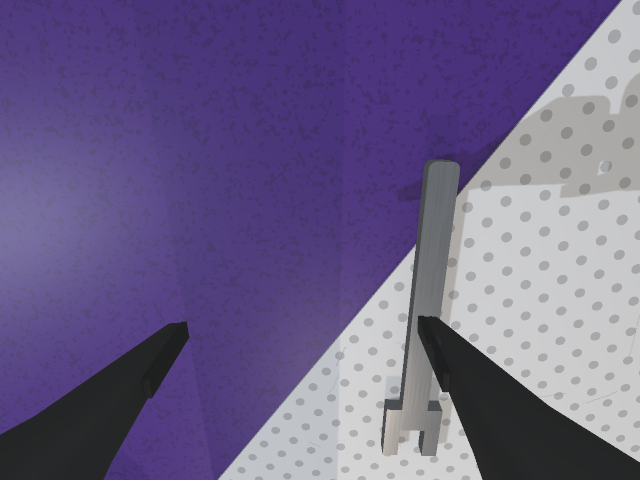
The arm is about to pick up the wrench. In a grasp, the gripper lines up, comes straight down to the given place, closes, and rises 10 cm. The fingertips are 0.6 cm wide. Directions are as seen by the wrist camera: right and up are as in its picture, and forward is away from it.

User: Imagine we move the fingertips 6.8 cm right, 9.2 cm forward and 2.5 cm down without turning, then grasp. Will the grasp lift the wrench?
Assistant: Yes.
